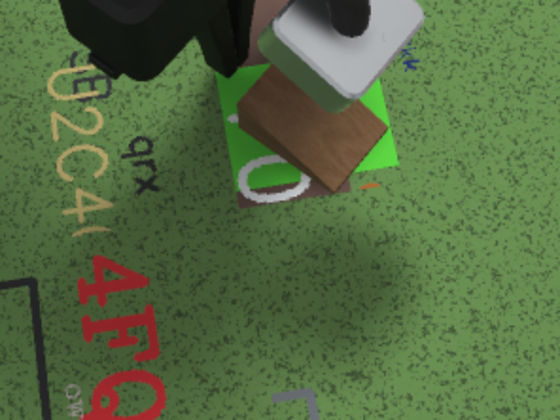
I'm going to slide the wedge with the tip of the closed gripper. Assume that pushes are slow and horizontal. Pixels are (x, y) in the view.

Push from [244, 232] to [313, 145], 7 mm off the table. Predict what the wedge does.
It slides, and turns counterclockwise by about 20° (seen from above).
